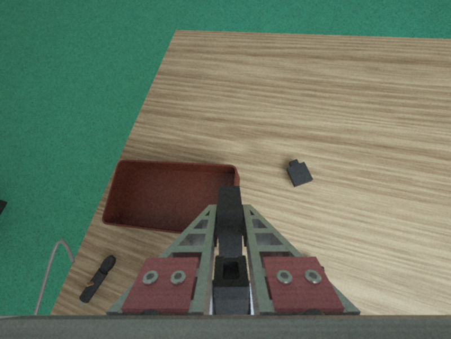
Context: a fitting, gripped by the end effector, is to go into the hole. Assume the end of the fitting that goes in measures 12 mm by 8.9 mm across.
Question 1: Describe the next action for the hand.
It's lined up and straight, so guide it straight in.
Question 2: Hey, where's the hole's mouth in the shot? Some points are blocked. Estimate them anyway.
[230, 269]
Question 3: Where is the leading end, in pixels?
[230, 249]
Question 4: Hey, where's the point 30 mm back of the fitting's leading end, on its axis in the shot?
[229, 203]
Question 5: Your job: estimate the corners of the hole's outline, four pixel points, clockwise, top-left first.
[223, 261], [238, 260], [239, 279], [222, 279]
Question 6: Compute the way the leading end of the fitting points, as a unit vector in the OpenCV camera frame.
[0.02, 0.94, 0.35]
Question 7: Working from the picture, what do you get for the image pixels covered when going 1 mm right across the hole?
1.7
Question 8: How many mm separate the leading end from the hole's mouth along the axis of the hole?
14.9 mm
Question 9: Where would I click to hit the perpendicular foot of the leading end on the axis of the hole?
[230, 249]
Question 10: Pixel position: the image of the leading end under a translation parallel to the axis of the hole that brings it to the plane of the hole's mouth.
[230, 269]
